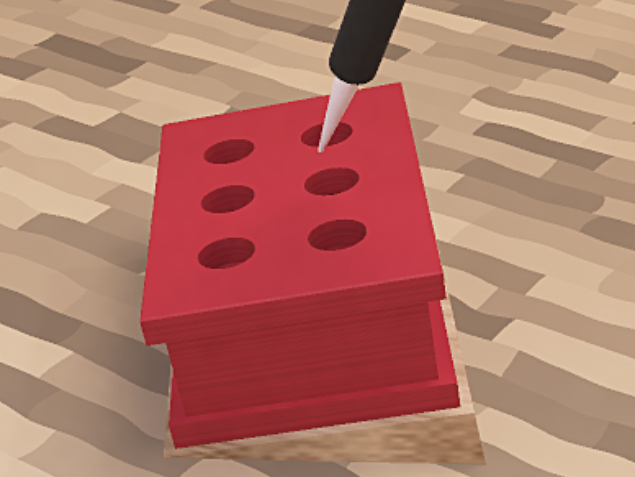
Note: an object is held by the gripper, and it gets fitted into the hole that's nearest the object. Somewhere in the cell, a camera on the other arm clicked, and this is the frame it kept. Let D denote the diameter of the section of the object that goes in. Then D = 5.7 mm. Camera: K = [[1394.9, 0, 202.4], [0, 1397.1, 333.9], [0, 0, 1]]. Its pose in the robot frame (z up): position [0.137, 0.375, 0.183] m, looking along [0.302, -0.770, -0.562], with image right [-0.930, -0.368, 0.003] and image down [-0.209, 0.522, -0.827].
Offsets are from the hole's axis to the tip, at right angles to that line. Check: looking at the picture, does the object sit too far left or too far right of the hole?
Too far left
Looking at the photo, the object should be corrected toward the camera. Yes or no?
No
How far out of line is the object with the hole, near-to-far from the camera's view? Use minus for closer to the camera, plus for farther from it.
-4.8 mm
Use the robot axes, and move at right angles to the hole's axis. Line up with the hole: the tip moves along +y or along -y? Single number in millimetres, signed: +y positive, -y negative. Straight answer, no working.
-4.8
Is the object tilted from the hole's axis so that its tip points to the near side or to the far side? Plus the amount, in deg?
far side, 28°
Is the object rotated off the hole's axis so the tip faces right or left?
left
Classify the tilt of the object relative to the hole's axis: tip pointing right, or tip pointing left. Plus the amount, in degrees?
left, 19°
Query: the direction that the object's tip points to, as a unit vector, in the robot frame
[0.30, -0.35, -0.89]
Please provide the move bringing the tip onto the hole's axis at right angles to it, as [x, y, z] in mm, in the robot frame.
[0.7, -4.8, 0.2]
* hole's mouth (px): [331, 181]
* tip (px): [320, 150]
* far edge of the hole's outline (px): [329, 168]
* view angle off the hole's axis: 62°
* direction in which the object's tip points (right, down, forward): [-0.15, 0.49, 0.86]
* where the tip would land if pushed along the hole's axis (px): [328, 192]
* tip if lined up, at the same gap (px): [324, 139]
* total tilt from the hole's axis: 34°
